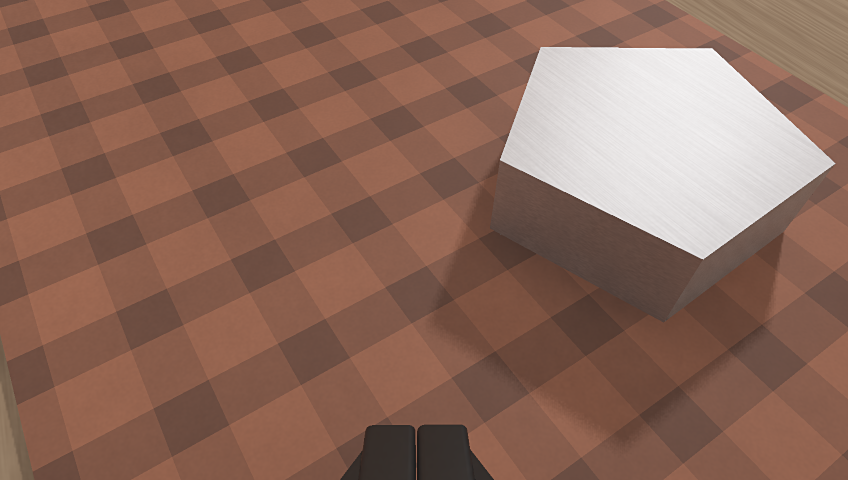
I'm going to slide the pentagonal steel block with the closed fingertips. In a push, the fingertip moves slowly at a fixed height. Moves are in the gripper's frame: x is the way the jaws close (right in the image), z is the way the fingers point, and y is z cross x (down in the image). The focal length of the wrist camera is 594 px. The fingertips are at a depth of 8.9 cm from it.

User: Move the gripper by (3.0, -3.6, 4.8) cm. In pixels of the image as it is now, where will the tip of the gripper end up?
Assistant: (555, 171)

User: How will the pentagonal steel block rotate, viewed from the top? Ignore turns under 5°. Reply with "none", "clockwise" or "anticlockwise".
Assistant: clockwise
